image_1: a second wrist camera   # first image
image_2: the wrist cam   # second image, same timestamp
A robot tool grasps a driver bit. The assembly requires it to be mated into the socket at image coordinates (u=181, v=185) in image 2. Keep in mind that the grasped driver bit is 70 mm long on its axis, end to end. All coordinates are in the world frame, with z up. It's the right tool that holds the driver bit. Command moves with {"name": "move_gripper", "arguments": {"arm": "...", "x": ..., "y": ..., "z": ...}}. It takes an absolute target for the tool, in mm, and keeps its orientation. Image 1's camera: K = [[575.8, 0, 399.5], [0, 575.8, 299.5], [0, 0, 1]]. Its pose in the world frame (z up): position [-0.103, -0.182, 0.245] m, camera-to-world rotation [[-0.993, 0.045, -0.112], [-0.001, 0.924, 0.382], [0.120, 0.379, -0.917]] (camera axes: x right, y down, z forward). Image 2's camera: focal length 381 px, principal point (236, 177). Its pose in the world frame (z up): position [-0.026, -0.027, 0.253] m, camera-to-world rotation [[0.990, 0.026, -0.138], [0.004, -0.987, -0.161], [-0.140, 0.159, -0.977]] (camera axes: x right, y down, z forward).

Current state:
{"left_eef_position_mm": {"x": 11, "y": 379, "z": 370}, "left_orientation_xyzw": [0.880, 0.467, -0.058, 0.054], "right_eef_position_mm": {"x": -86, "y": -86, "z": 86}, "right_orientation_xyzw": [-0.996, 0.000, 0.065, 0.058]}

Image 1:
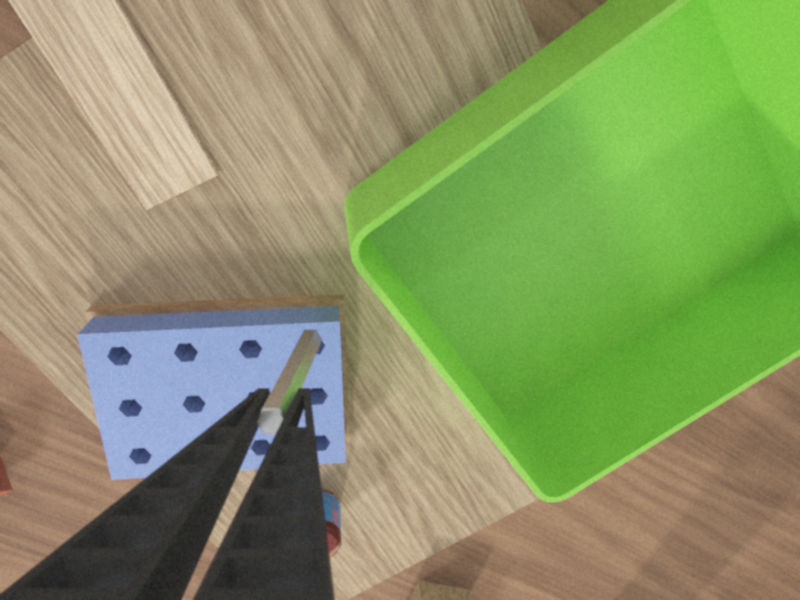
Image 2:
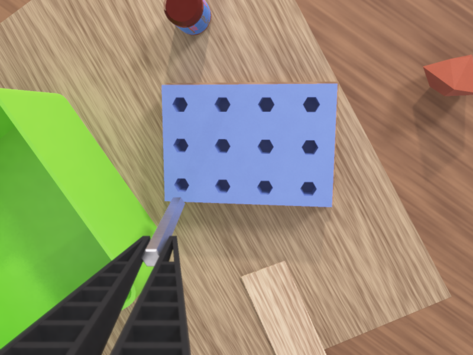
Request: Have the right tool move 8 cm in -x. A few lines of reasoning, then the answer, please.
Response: Now at {"x": -86, "y": -86, "z": 86}
Move by {"x": -80, "y": 0, "z": 0}
x: -86 - 80 = -166
y: -86 + 0 = -86
z: 86 + 0 = 86
Answer: {"name": "move_gripper", "arguments": {"arm": "right", "x": -166, "y": -86, "z": 86}}
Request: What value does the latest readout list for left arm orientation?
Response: [0.880, 0.467, -0.058, 0.054]
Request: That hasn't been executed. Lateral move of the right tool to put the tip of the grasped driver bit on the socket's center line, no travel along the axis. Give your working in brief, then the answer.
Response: Now at {"x": -86, "y": -86, "z": 86}
Move by {"x": -1, "y": 9, "z": 0}
x: -86 - 1 = -87
y: -86 + 9 = -77
z: 86 + 0 = 86
Answer: {"name": "move_gripper", "arguments": {"arm": "right", "x": -87, "y": -77, "z": 86}}
